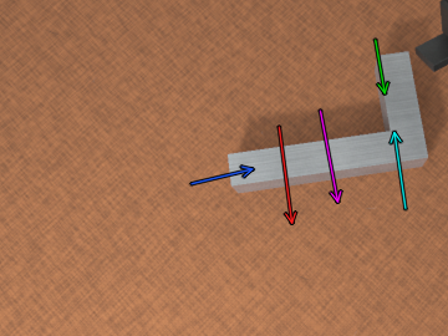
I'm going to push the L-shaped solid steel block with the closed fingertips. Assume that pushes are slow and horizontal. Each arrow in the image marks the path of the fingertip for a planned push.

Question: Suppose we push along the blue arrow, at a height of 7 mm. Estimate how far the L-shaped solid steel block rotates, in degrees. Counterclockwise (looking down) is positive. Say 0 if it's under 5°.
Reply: 0
